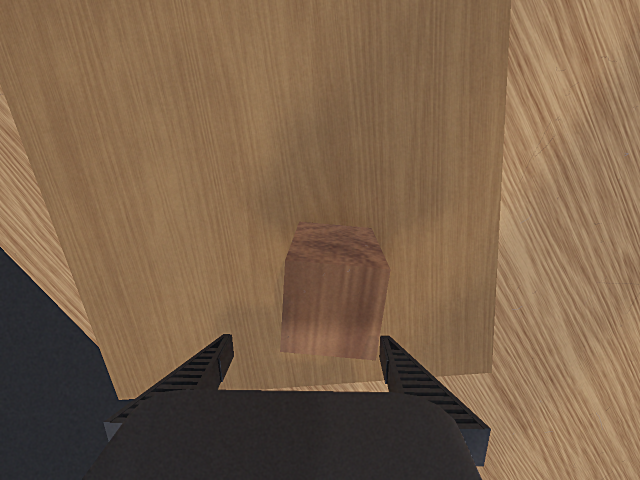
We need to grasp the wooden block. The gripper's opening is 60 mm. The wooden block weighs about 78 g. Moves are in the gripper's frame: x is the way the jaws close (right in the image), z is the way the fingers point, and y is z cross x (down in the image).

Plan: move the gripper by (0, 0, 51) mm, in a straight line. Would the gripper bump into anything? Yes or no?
Yes

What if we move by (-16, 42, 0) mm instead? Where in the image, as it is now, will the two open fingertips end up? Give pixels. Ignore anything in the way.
(207, 423) and (340, 425)

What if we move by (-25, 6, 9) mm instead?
(184, 343) and (319, 345)

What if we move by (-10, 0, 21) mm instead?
(225, 317) and (352, 318)

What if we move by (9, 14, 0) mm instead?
(258, 374) and (400, 375)

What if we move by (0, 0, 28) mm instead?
(249, 310) and (371, 311)

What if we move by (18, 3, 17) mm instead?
(283, 328) and (414, 329)

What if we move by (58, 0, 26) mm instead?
(368, 313) and (494, 313)

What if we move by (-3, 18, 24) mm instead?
(245, 345) and (365, 347)
